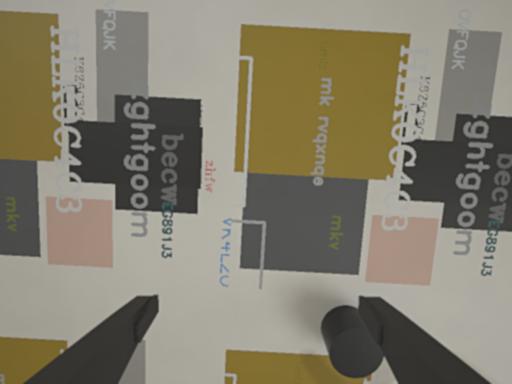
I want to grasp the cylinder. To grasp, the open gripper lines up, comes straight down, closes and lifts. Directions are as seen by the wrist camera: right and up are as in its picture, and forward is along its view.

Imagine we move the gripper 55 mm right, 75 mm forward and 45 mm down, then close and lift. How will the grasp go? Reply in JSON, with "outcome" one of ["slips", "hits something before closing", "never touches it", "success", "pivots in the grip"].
{"outcome": "success"}

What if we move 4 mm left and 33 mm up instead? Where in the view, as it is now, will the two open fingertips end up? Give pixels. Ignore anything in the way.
[148, 208] and [347, 208]

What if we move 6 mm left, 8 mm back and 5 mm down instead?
[135, 324] and [347, 326]
